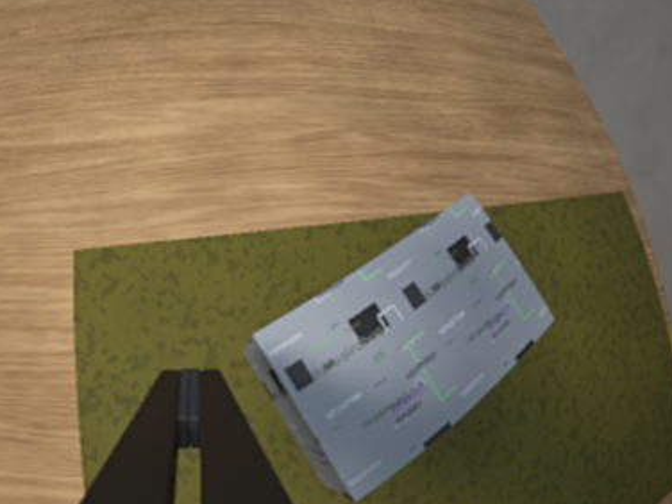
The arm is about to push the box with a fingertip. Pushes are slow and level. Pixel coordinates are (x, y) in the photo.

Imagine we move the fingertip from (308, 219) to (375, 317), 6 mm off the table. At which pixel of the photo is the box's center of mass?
(408, 340)

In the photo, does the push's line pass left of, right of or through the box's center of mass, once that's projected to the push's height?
Through it

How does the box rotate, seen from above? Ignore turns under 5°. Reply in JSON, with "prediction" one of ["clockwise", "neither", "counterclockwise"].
{"prediction": "neither"}
